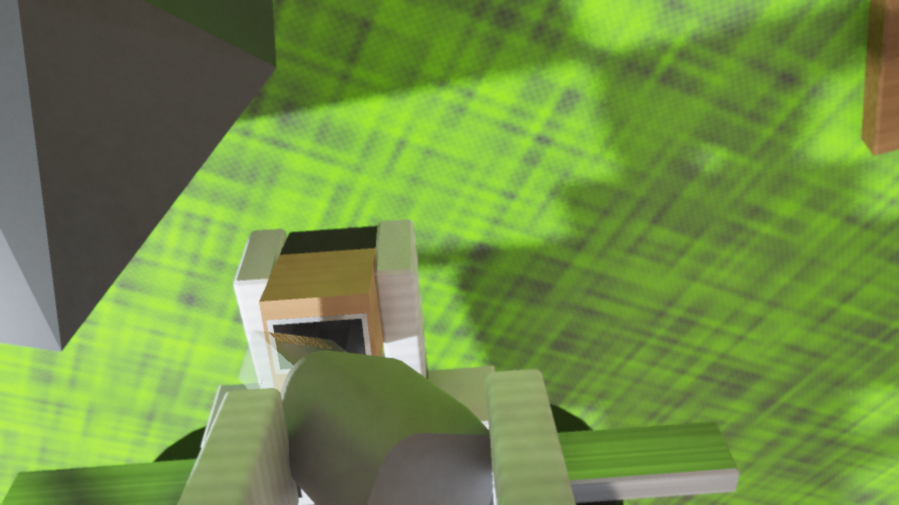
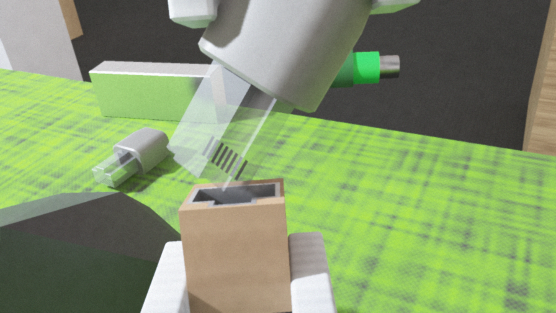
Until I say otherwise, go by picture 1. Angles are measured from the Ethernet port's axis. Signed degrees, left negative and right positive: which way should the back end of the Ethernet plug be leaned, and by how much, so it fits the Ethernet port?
-32°
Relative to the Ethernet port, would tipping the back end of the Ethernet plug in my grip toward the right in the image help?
No
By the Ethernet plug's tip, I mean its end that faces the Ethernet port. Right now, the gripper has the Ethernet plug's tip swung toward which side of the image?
Left
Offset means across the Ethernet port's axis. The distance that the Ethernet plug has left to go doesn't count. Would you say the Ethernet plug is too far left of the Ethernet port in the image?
Yes
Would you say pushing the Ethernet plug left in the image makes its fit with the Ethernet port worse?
Yes
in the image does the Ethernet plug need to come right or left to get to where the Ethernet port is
right
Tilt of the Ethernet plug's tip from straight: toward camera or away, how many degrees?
Away, 14°
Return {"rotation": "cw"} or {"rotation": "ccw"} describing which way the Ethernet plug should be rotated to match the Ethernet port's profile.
{"rotation": "ccw"}
